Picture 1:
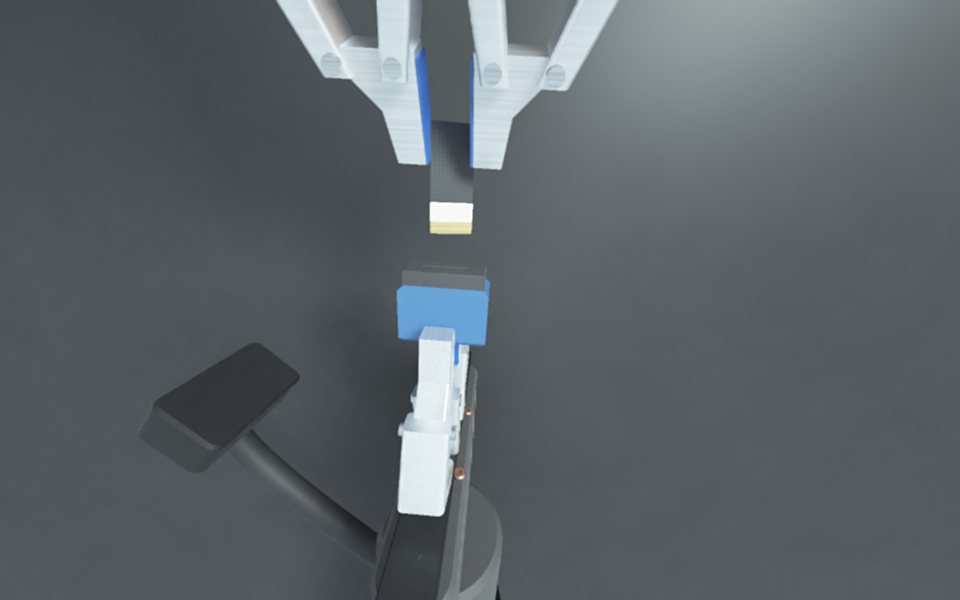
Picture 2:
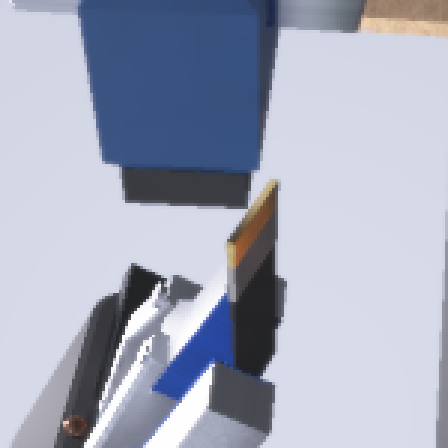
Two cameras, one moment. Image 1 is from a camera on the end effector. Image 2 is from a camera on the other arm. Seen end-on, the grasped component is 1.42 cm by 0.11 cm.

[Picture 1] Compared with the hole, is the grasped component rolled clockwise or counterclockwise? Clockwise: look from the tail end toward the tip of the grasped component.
Counterclockwise
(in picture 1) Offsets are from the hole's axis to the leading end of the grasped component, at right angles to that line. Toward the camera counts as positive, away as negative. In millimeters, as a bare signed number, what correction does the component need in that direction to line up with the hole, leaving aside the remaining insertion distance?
6
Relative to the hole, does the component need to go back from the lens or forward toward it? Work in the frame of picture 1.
Forward toward the lens, 6 mm.
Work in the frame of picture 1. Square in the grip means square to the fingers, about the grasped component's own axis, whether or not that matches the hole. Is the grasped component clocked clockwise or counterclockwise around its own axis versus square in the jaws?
Counterclockwise
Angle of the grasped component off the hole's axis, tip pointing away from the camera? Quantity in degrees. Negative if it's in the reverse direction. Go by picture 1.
0
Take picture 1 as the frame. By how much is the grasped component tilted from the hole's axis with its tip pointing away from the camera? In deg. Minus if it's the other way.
0
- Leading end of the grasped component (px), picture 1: (450, 233)
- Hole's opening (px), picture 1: (446, 267)
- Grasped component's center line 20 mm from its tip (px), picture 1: (452, 171)
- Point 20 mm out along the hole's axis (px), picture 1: (448, 207)
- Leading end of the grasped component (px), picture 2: (253, 210)
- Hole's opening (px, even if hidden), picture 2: (201, 137)
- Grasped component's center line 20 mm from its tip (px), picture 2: (254, 319)
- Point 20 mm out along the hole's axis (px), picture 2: (209, 262)
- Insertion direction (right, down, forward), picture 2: [0.00, -0.63, -0.78]
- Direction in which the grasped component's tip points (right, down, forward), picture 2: [0.00, -0.63, -0.78]
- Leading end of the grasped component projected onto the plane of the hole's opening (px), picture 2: (251, 138)
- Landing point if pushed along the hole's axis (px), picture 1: (450, 263)
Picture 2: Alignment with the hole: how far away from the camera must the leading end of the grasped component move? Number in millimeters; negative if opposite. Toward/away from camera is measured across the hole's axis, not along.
1
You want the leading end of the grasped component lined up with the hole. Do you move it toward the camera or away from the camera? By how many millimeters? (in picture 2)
1 mm away
